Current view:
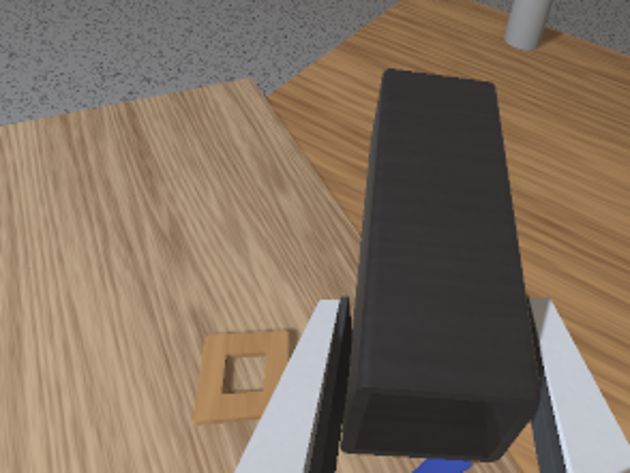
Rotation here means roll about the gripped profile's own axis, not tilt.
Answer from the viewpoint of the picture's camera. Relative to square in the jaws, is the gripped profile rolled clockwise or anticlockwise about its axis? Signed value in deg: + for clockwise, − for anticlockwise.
11
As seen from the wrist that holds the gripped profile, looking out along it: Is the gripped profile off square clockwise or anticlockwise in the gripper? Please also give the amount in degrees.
11° clockwise
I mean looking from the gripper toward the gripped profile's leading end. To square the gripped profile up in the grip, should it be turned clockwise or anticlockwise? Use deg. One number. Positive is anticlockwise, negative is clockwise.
11
